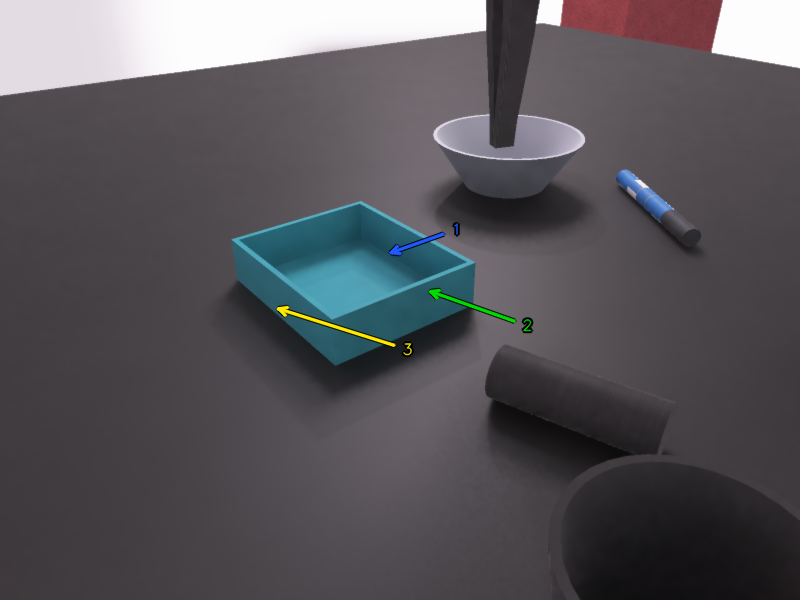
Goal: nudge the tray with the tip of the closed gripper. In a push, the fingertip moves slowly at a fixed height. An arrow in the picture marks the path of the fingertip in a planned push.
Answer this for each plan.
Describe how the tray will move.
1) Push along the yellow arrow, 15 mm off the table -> It slides, and turns clockwise by about 35° (seen from above).
